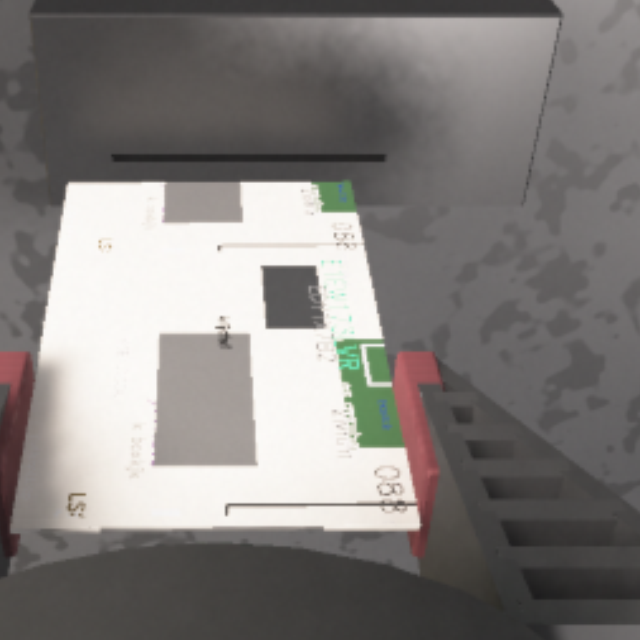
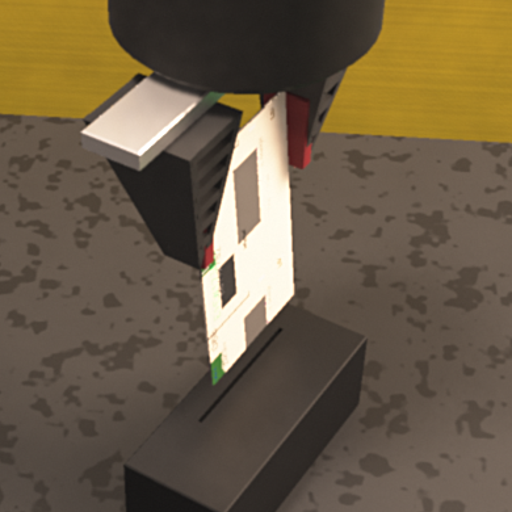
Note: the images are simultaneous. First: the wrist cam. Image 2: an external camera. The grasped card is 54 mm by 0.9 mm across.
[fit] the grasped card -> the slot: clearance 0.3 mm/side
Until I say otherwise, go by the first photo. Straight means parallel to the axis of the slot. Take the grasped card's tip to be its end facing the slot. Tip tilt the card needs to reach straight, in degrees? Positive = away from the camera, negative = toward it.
+5°
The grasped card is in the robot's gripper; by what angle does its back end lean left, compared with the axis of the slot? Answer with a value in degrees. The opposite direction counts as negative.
-1
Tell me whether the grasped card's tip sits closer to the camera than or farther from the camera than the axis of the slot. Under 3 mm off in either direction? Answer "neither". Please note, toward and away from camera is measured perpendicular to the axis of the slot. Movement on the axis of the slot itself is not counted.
neither
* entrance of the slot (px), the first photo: [249, 158]
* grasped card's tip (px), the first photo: [209, 183]
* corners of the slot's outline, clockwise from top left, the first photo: [115, 154], [382, 154], [381, 162], [116, 162]
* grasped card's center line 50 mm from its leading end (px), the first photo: [212, 352]
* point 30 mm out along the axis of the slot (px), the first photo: [253, 231]
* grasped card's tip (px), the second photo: [253, 338]
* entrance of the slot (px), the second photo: [241, 373]
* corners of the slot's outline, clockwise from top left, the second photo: [278, 328], [282, 330], [202, 421], [199, 419]
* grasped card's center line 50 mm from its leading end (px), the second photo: [245, 224]
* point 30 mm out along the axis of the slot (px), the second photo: [244, 311]
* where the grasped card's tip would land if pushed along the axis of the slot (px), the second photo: [252, 359]
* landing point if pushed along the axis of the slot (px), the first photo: [209, 160]
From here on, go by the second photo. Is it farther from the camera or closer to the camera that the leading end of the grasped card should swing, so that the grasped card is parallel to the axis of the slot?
farther
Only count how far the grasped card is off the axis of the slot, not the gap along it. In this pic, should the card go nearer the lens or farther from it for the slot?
Nearer
